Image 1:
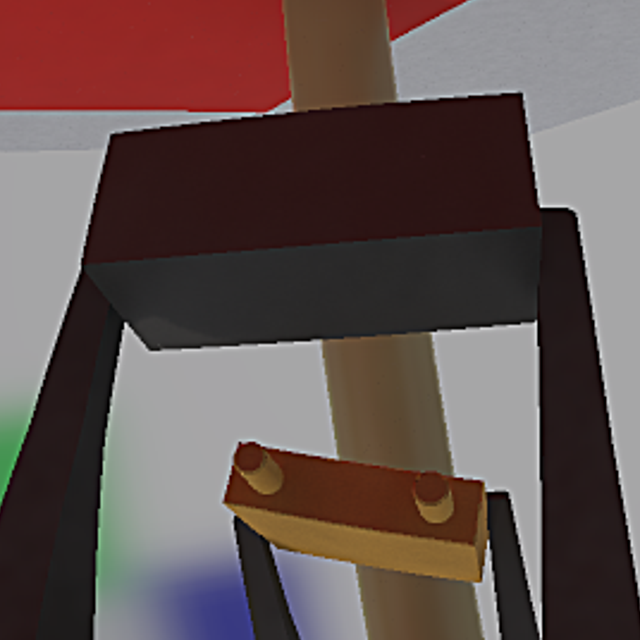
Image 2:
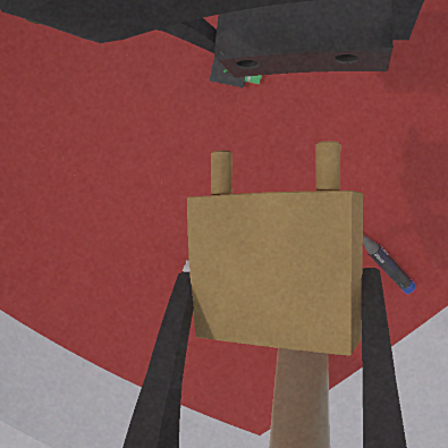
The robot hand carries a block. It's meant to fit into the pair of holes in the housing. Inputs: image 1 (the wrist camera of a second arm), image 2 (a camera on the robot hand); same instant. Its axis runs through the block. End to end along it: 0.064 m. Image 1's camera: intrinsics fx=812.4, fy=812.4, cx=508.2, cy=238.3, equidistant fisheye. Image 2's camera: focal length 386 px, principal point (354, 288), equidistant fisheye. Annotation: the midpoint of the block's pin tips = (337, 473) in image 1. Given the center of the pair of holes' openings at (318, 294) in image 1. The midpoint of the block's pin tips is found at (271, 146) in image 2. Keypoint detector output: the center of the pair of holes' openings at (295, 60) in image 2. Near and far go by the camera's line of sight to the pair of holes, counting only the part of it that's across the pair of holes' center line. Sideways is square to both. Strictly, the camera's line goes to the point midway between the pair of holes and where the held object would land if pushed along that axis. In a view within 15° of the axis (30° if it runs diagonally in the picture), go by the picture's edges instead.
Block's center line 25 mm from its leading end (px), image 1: (358, 505)
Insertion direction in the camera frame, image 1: [0.00, -0.55, -0.83]
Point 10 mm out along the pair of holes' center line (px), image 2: (295, 84)
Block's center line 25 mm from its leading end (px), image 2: (271, 224)
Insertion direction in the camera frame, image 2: [0.00, -0.98, -0.21]
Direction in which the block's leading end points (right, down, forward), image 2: [0.01, -0.98, -0.21]
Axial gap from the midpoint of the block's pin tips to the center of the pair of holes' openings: 37 mm
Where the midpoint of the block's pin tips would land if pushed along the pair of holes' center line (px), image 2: (274, 41)
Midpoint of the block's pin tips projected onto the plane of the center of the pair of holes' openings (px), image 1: (292, 404)
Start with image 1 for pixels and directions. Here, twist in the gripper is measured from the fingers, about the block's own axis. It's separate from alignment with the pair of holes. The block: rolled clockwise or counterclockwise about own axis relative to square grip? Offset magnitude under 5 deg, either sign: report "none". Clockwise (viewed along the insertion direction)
Counterclockwise
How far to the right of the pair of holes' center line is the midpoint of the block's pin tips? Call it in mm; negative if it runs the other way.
-12
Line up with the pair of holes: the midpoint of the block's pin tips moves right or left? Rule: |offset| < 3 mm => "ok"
Right
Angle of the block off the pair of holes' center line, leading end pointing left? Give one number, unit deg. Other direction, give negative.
-0.3
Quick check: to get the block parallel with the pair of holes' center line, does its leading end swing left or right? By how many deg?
0.3 deg left
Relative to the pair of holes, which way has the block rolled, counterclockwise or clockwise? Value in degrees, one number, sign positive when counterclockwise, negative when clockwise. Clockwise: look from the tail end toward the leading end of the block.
12.9
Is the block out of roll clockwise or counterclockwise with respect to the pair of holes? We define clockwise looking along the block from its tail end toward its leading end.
Counterclockwise
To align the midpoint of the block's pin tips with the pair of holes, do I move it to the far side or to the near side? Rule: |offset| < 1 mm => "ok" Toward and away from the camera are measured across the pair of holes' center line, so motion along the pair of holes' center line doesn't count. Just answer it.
Far side
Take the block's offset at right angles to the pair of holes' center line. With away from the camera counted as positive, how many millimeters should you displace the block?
16 mm
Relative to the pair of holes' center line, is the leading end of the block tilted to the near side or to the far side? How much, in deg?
0.0 deg
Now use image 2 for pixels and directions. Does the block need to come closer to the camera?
No.
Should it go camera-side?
No.
